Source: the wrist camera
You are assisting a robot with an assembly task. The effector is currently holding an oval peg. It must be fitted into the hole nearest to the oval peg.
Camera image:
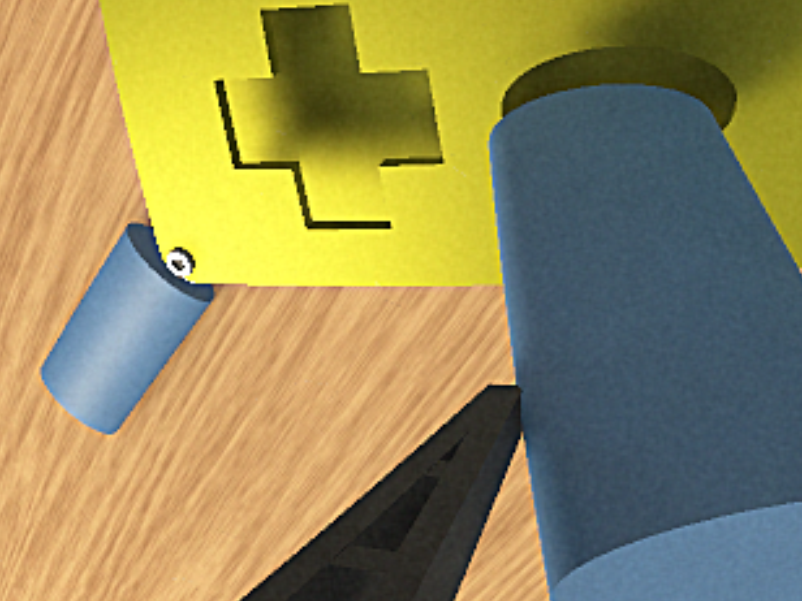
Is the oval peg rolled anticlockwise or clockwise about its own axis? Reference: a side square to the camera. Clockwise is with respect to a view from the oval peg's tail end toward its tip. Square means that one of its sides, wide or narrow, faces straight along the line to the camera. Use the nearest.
Clockwise
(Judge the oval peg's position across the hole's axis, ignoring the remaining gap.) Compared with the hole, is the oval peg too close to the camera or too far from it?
Too far
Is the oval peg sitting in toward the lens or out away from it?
out
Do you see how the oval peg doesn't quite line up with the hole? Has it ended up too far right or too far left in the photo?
It's ended up too far left.
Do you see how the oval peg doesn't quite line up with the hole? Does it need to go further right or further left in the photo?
It needs to go further right.
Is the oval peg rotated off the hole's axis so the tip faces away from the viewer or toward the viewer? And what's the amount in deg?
1.7° toward
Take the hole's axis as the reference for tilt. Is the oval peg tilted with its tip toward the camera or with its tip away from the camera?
It's tilted 1.7° with its tip toward the camera.
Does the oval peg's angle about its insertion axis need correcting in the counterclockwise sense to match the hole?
Yes.
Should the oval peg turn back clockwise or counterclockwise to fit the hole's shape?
counterclockwise
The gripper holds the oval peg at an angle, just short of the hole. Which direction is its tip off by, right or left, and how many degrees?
Left, 15.8 degrees
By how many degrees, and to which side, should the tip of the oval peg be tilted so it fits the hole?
15.8° to the right
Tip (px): (603, 134)
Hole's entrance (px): (617, 106)
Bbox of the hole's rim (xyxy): [501, 46, 736, 164]
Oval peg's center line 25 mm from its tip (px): (626, 206)
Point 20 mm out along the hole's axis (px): (606, 146)
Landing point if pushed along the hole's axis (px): (610, 111)
